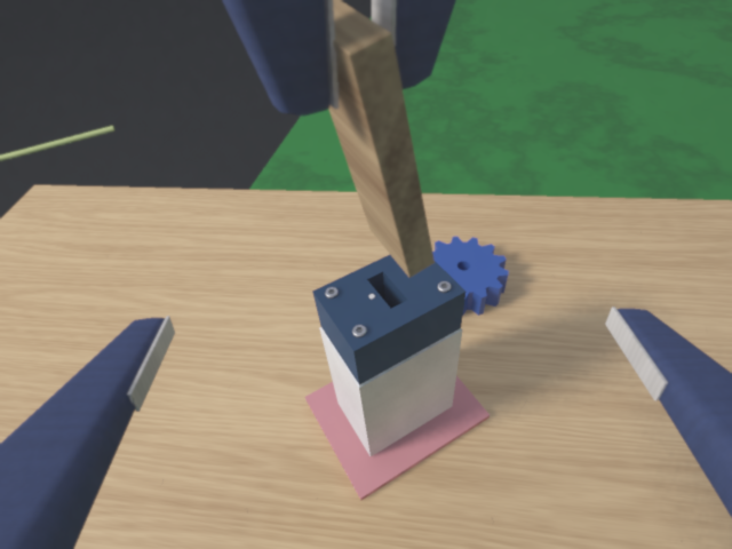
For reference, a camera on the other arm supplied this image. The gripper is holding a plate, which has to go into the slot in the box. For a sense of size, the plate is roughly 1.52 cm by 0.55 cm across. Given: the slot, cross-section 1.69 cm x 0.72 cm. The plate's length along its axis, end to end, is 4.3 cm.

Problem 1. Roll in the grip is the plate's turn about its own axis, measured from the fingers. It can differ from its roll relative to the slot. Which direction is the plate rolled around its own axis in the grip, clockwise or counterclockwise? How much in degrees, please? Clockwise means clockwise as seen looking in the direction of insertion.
clockwise, 2°
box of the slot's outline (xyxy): [366, 271, 407, 308]

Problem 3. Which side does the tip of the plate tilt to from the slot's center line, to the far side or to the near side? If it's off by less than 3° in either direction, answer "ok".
far side

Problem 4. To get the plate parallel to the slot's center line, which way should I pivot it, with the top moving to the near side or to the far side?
far side
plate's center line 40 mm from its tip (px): (347,48)

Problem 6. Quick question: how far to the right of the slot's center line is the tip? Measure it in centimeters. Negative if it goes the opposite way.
0.4
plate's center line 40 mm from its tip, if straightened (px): (395,25)

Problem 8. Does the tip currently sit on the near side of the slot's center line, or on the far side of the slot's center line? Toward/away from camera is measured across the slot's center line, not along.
near side

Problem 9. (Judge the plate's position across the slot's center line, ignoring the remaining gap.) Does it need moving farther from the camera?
Yes.
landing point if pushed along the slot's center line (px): (404,406)

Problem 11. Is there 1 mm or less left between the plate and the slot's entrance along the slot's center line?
no
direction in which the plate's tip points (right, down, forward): [0.23, 0.57, 0.79]

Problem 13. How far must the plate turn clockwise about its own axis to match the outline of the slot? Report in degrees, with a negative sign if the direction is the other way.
-2

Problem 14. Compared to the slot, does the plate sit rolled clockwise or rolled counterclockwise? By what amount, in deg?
clockwise, 2°
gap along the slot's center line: 6.7 cm

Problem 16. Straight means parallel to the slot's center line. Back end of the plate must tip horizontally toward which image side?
Right

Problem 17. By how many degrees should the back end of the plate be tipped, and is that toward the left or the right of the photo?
9°, toward the right.
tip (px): (401,246)
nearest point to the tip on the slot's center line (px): (376,124)
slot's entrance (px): (386,289)
